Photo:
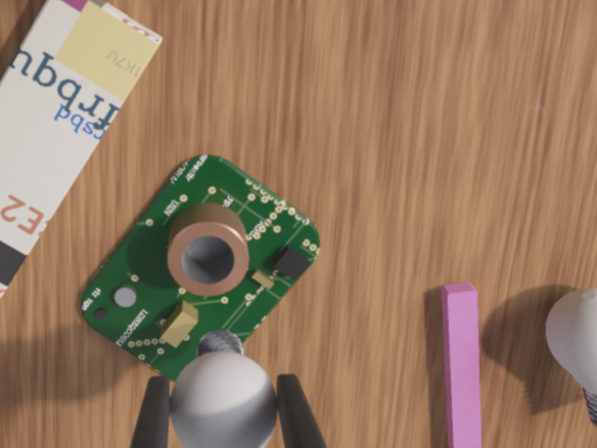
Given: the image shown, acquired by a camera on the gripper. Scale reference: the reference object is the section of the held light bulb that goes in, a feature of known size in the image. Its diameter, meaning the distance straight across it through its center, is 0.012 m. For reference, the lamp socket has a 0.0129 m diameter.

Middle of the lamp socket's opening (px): (208, 260)
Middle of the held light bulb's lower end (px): (220, 350)
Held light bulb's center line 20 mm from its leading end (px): (222, 392)
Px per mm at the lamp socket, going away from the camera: 3.8
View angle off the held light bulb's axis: 27 deg
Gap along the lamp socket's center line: 2 mm
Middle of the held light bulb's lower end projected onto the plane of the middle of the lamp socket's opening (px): (219, 346)
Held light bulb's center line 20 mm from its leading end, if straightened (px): (222, 399)
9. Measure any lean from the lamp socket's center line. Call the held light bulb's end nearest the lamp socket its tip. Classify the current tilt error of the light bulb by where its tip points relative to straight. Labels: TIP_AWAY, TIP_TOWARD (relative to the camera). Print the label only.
TIP_AWAY
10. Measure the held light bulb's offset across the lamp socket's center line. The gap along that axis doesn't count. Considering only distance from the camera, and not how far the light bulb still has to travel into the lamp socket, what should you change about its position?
Move it closer to the camera
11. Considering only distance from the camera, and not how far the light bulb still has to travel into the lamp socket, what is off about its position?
It is too far from the camera
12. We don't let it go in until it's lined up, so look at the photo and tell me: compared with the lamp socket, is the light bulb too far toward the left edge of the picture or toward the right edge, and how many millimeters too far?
Toward the right edge, 2 mm
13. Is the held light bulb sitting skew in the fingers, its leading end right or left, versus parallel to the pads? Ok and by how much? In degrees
0 deg
